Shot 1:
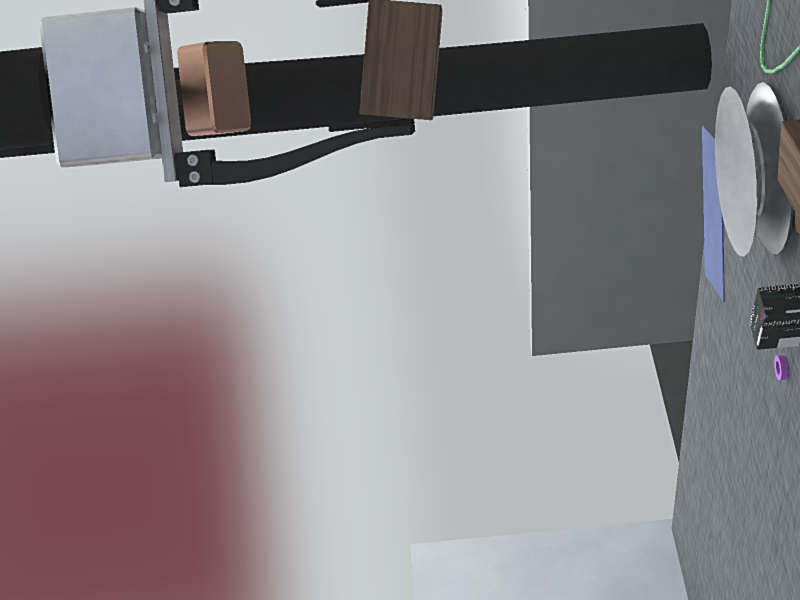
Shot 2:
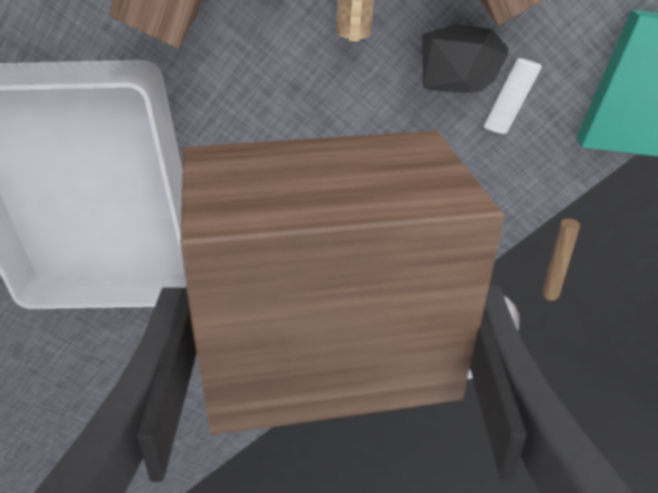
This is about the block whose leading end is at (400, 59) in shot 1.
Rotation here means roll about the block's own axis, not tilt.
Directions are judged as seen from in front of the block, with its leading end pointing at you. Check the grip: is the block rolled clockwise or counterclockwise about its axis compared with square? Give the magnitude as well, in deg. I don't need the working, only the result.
11 degrees clockwise
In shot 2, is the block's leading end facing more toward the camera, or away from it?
away
